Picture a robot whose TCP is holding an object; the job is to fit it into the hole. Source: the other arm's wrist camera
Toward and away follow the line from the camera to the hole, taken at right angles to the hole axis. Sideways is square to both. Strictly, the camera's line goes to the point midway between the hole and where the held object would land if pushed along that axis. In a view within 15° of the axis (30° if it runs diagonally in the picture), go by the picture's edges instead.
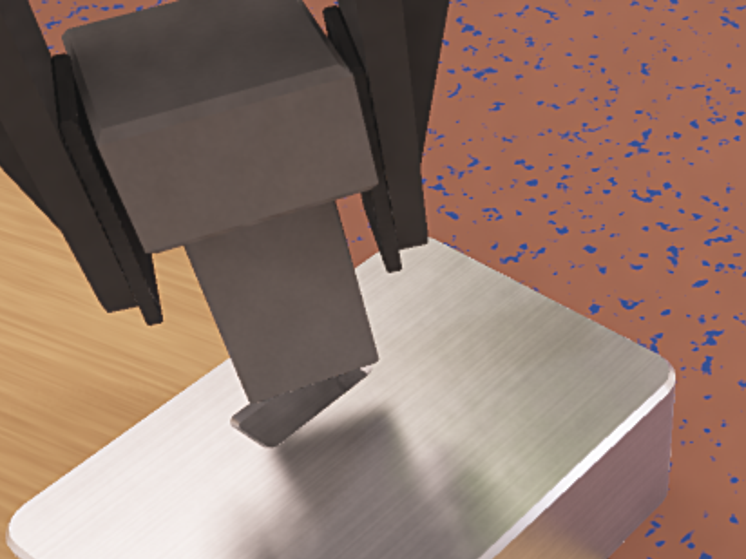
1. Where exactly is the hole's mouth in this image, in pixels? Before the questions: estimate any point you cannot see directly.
(302, 394)
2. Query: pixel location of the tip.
(310, 371)
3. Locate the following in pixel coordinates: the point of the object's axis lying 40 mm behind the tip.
(211, 87)
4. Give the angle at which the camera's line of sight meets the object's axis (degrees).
53°
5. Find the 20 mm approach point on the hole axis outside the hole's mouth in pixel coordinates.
(265, 281)
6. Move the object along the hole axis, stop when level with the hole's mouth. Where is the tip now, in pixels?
(320, 405)
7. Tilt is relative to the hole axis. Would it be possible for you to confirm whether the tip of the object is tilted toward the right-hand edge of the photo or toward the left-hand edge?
It is tilted toward the right-hand edge.
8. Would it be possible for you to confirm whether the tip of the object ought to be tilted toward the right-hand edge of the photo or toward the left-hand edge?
It ought to be tilted toward the left-hand edge.
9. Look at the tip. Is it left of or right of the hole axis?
right
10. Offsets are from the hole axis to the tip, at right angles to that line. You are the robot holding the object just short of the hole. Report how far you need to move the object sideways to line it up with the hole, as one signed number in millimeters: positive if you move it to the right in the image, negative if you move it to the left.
-2.1 mm
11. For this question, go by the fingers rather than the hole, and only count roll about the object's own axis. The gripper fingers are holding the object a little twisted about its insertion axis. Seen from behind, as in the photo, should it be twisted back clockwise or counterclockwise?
Clockwise
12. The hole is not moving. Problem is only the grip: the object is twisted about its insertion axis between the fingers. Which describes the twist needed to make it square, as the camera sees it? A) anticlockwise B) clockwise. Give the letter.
B
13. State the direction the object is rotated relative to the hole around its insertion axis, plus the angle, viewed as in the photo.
clockwise, 27°
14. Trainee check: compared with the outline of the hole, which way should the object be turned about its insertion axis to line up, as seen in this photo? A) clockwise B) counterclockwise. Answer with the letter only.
B
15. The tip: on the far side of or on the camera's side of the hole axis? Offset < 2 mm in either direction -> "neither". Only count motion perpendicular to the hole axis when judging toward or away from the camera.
camera's side
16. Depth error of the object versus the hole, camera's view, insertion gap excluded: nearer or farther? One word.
nearer
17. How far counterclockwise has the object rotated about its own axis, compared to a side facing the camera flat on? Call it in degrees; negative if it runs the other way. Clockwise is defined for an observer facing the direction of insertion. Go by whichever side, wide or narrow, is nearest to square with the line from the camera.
3
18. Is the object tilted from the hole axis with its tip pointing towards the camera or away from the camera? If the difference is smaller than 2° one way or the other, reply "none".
towards
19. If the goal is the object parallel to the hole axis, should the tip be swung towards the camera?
no
